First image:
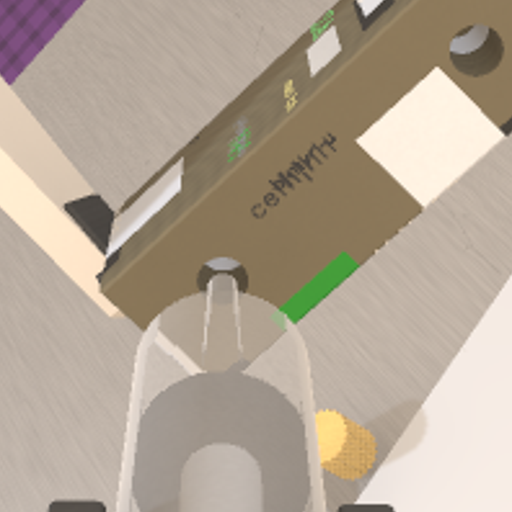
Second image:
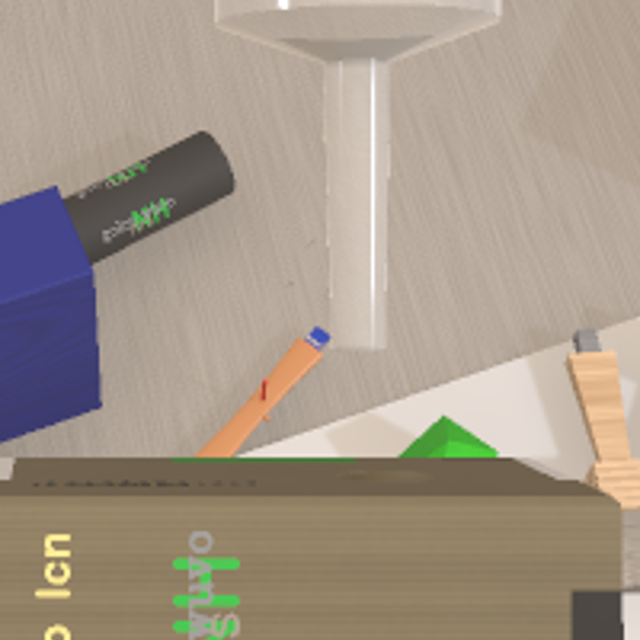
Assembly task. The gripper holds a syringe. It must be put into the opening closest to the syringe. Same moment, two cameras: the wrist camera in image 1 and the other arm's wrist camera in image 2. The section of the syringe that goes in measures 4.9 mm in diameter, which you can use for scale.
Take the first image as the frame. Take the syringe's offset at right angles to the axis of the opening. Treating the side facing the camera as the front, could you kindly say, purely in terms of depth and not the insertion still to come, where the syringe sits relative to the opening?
In front of it

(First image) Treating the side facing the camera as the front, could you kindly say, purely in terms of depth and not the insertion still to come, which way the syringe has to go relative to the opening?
Toward the back
